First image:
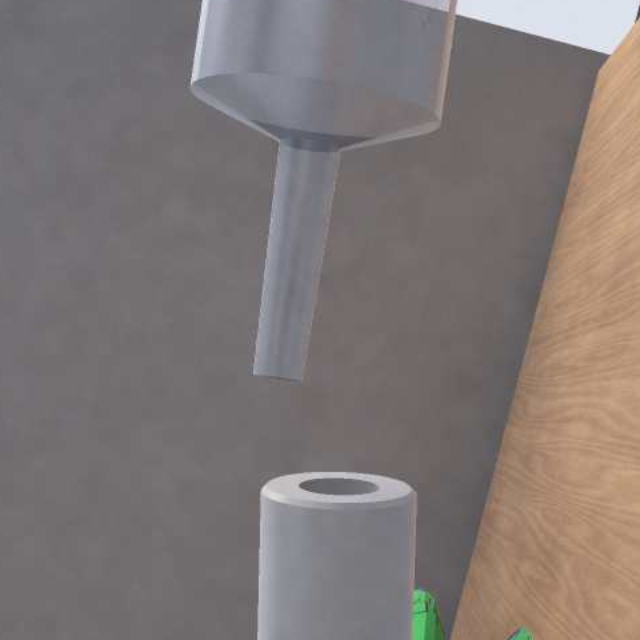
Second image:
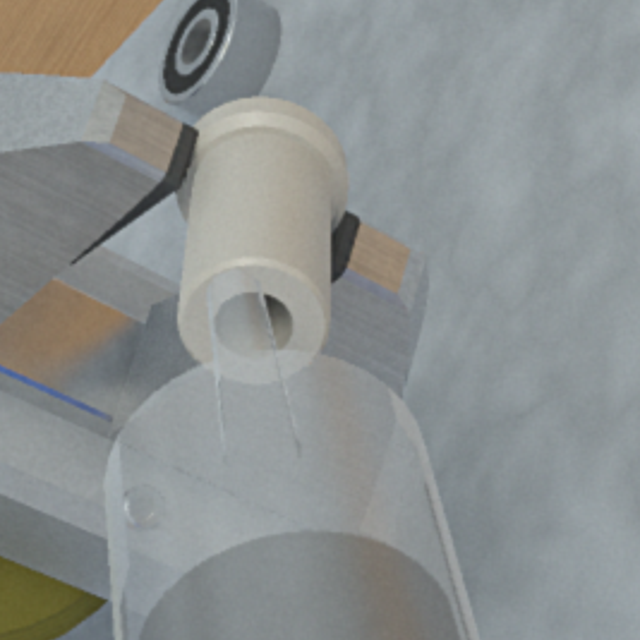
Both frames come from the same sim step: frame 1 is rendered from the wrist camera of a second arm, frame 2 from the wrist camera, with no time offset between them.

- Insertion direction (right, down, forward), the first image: [-0.03, 1.00, 0.06]
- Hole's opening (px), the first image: (339, 486)
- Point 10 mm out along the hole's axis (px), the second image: (249, 402)
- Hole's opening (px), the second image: (253, 325)
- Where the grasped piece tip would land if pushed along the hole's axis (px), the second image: (238, 239)
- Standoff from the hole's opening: 7.3 mm
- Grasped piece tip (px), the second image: (234, 293)
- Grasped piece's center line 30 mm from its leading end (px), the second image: (282, 570)
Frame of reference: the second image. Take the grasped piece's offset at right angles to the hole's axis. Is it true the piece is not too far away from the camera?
Yes
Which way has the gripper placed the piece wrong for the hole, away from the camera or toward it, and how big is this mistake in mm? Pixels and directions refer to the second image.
Toward the camera, 7.5 mm.
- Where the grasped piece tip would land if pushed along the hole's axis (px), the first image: (275, 469)
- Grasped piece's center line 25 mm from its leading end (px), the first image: (321, 67)
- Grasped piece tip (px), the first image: (277, 377)
